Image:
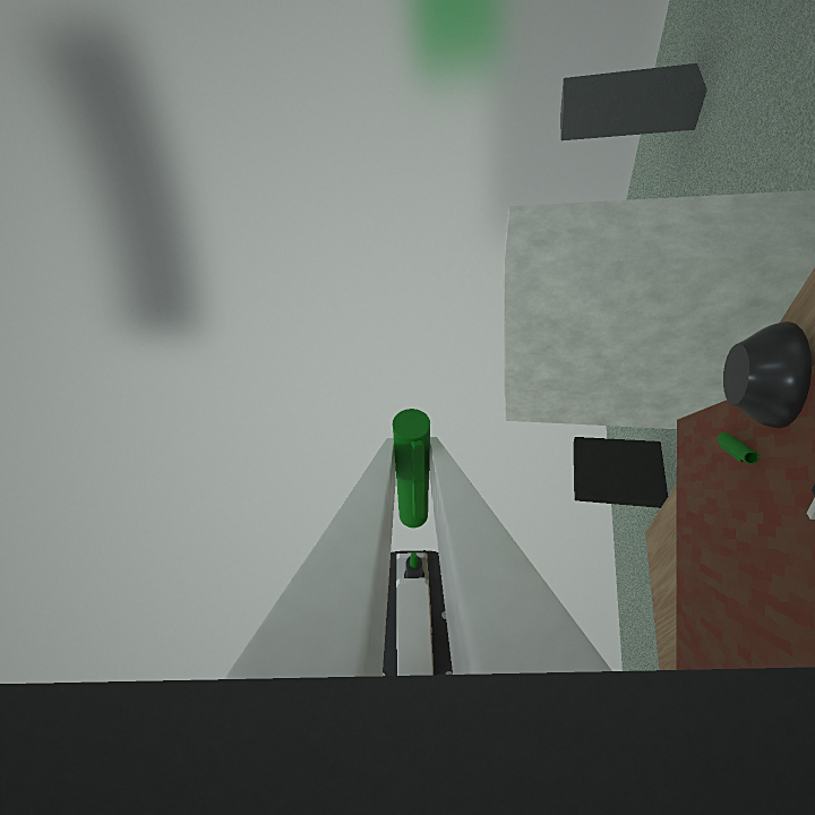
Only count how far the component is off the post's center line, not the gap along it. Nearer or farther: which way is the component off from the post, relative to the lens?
Farther
